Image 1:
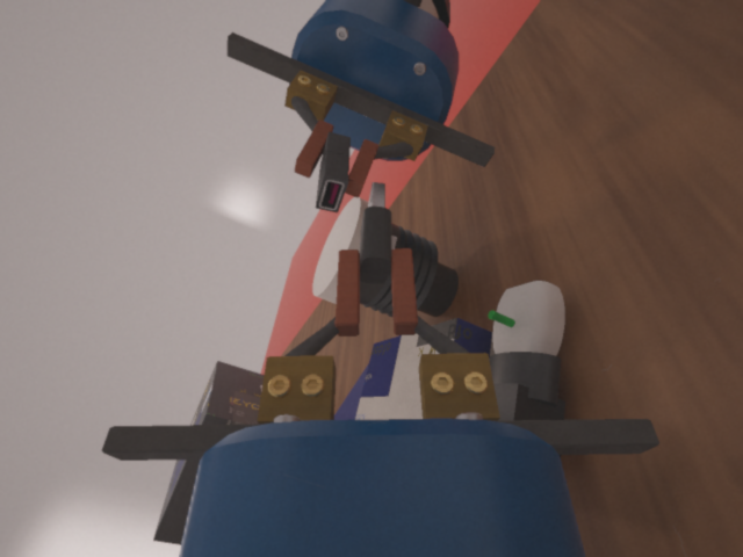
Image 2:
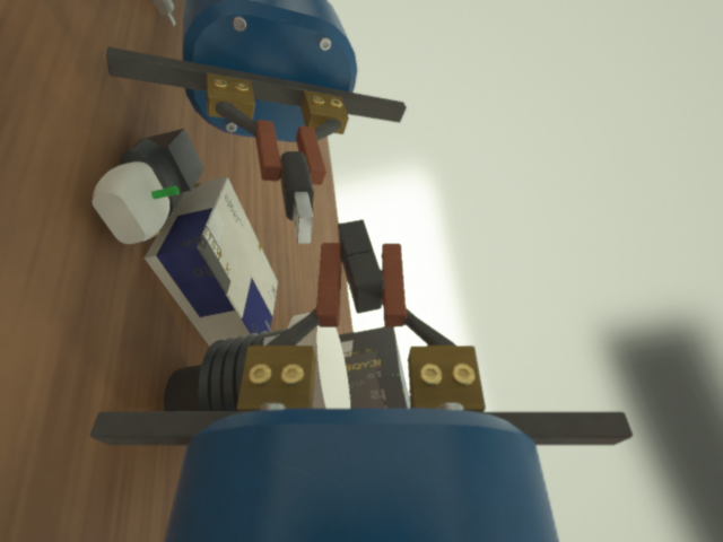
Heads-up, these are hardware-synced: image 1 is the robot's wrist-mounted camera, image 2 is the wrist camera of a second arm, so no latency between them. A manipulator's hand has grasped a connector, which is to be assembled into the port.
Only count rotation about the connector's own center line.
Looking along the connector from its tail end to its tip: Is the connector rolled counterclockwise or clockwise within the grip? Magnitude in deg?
clockwise, 8 degrees
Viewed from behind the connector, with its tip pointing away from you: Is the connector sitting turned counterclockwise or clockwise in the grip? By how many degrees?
clockwise, 8 degrees
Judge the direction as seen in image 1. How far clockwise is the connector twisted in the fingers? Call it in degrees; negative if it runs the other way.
+8
